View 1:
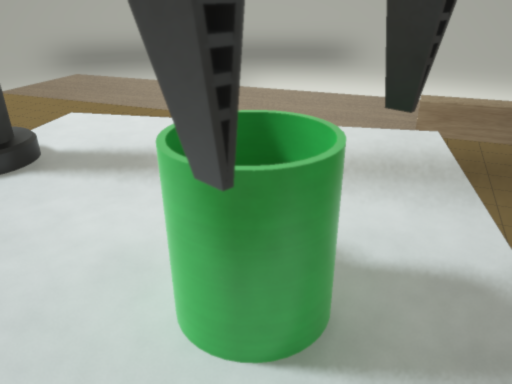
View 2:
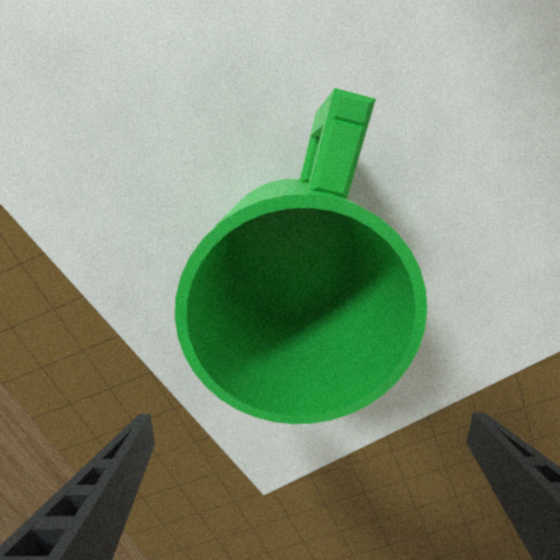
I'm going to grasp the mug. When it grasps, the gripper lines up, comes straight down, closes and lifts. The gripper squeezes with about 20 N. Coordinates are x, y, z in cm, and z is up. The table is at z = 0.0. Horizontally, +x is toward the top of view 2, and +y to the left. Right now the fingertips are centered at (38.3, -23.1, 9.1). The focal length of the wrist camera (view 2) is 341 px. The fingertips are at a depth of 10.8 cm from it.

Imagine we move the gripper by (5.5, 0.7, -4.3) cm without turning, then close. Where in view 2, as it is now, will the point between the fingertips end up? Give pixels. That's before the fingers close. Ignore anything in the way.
(286, 229)

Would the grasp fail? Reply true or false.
false

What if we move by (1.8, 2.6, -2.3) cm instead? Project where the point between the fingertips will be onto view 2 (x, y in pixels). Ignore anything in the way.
(236, 342)

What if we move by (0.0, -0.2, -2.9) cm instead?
(309, 373)

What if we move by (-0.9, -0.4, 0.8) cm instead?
(326, 472)

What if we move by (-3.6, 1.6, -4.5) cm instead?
(266, 418)
